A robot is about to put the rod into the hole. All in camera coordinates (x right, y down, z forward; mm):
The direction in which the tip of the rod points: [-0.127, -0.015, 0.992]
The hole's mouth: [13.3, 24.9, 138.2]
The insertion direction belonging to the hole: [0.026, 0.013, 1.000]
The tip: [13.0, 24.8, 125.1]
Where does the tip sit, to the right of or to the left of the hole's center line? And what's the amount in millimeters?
0.0 mm
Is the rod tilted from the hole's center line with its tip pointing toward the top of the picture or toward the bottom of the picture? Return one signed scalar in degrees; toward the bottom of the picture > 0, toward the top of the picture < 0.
-2
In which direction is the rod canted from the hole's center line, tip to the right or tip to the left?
left
